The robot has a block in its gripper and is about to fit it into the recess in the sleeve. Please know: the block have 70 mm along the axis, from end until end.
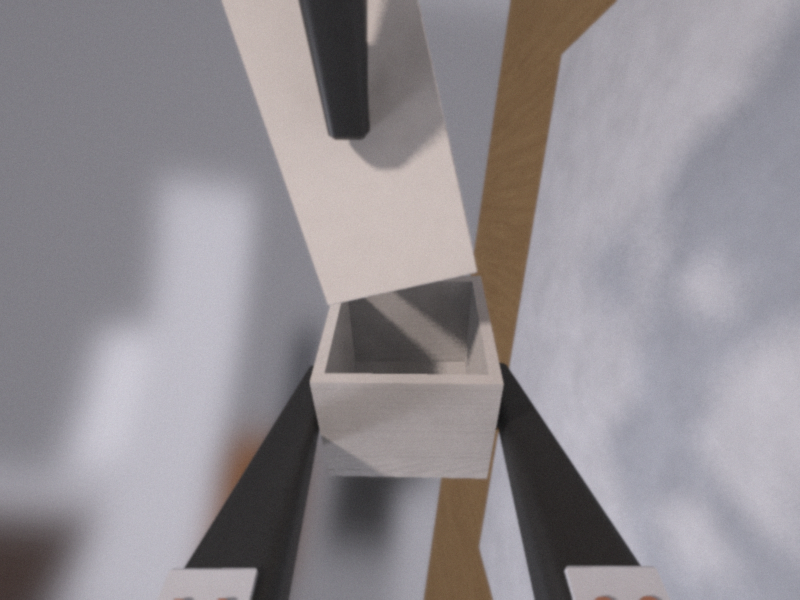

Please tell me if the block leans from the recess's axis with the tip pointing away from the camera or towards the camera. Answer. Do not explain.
towards
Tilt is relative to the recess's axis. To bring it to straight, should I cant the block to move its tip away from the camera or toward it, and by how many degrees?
Tip away from the camera, 17°
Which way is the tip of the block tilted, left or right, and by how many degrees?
Right, 14 degrees
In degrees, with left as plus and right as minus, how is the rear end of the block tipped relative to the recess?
+14°
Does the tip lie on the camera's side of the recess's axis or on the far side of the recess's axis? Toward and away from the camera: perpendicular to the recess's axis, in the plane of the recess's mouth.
far side
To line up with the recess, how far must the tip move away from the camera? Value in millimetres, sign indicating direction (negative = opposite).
-3.7
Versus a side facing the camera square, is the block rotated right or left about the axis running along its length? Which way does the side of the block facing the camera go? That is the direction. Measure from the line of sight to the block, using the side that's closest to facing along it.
left
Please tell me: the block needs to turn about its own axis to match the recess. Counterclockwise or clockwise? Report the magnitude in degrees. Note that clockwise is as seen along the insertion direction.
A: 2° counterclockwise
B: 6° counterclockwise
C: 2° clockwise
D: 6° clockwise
A
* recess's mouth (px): (407,321)
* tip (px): (407,267)
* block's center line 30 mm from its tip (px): (376,154)
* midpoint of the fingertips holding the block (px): (362,106)
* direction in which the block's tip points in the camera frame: [0.26, 0.91, 0.32]
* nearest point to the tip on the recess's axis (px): (406,275)
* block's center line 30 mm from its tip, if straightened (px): (405,156)
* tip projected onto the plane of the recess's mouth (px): (408,313)
